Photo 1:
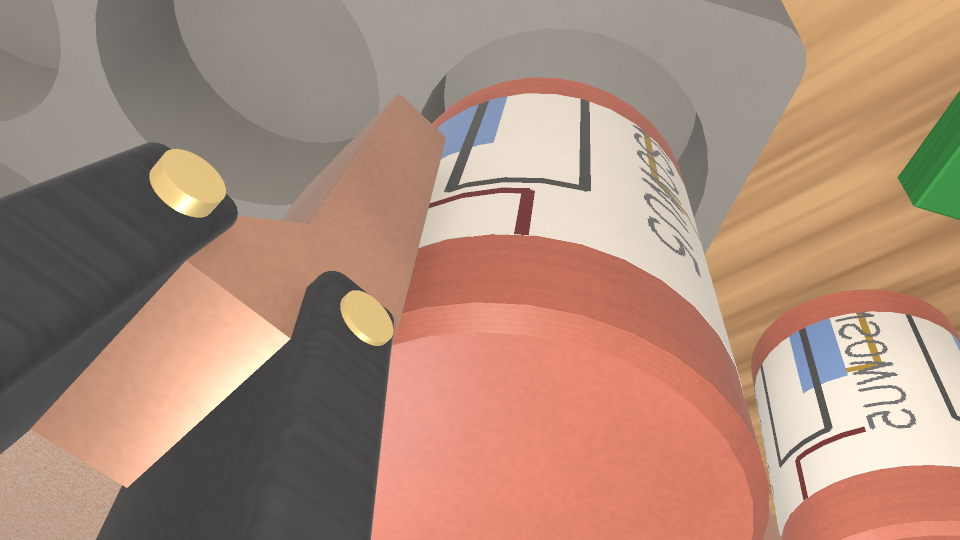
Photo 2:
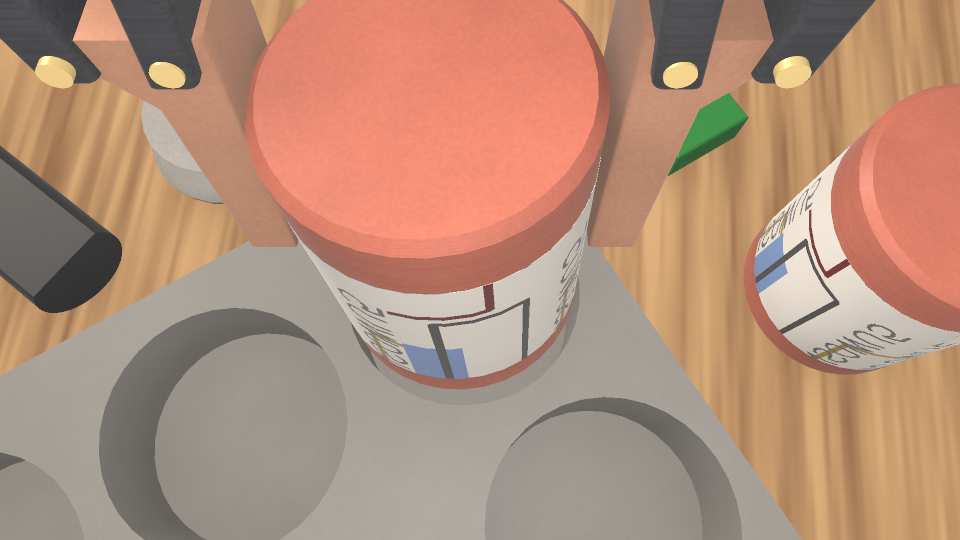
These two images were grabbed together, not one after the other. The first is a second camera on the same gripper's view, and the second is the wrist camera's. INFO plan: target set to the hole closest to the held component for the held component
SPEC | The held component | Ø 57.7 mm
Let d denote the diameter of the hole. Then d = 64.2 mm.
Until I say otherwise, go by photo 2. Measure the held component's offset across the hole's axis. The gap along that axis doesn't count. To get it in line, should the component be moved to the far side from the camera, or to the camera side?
To the far side from the camera, 2.2 mm.
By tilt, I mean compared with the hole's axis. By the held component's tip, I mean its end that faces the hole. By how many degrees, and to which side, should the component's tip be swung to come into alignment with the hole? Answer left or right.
2 degrees, left
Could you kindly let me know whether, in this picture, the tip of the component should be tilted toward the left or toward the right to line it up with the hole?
The tip should be tilted toward the left.
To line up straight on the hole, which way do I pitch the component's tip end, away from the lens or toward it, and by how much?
Away from the lens, 7°
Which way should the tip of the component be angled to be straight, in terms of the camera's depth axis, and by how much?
Away from the camera, 7°
